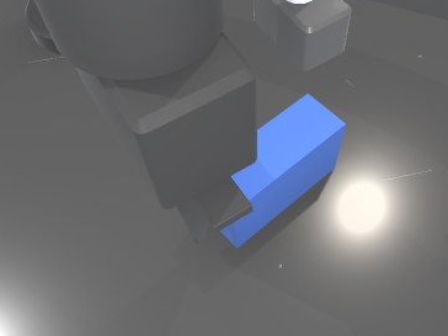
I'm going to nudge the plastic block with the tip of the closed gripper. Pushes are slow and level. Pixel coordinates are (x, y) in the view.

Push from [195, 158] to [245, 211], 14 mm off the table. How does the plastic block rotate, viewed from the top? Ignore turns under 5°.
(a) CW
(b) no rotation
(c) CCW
c
